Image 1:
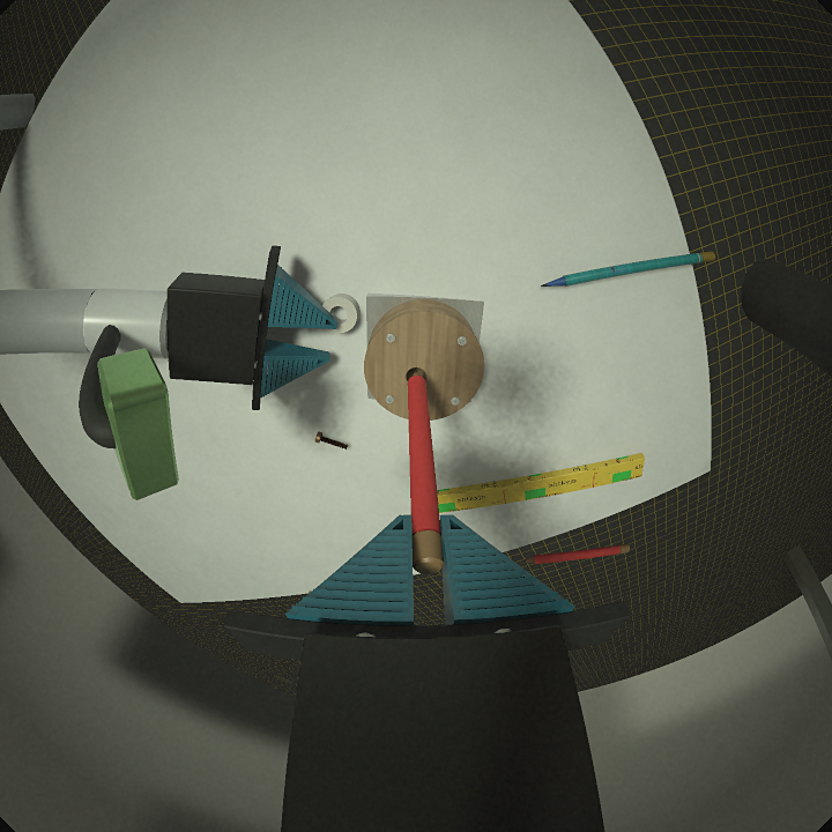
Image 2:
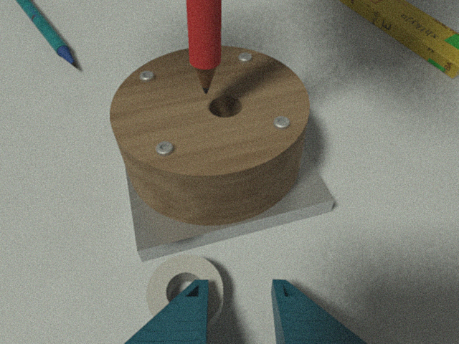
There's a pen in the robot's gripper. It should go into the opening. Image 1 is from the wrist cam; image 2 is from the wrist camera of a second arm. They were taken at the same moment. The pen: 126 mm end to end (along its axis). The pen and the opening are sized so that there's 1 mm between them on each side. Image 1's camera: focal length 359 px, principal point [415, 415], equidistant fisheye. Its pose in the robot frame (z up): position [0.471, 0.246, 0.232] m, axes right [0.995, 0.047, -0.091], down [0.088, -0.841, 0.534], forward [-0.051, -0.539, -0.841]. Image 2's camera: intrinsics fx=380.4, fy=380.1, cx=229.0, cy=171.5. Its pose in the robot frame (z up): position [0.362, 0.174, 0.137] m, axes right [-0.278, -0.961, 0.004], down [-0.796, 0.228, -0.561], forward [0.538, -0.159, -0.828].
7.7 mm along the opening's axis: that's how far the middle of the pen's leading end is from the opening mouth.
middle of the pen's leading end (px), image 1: [416, 372]
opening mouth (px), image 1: [416, 377]
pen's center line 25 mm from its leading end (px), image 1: [417, 395]
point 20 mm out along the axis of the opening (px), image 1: [416, 392]
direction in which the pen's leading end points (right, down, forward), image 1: [-0.03, -0.59, 0.81]
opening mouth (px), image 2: [225, 105]
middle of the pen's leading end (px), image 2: [205, 93]
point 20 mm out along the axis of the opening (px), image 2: [223, 58]
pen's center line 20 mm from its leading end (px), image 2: [204, 40]
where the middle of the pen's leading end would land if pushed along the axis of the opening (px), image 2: [207, 110]
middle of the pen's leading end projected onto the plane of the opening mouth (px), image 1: [415, 366]

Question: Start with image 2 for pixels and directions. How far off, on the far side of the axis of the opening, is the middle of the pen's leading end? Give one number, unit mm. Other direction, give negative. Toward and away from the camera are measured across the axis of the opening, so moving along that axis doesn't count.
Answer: -2.0

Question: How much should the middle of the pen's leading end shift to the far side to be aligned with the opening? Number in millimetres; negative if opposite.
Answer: +2.0

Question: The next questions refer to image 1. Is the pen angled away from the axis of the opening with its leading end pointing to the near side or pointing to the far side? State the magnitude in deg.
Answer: 3.5 degrees to the near side

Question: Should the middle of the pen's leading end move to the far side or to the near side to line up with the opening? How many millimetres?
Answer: 7.0 mm to the far side
